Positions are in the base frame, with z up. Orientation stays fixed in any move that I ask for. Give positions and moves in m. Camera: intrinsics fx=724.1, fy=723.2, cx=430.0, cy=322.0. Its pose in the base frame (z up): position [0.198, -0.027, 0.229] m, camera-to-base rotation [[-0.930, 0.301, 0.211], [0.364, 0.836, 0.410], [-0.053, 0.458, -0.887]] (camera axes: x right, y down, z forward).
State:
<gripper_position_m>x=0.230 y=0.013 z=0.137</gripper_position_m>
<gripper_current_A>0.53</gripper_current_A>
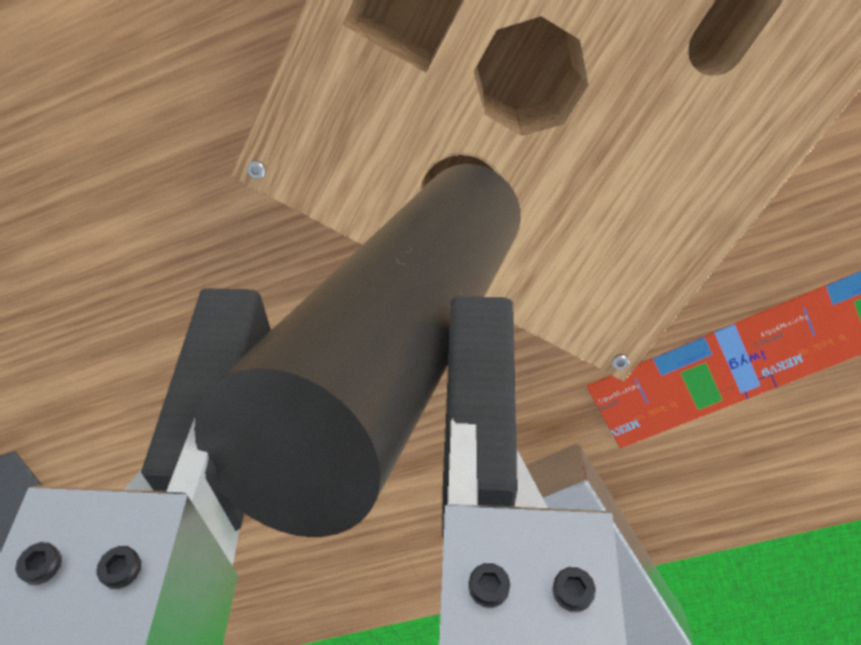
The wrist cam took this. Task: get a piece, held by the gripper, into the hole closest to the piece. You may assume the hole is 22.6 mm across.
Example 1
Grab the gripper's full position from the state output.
x=0.230 y=0.013 z=0.137
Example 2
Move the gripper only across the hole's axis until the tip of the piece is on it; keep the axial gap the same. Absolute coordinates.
x=0.235 y=0.020 z=0.137
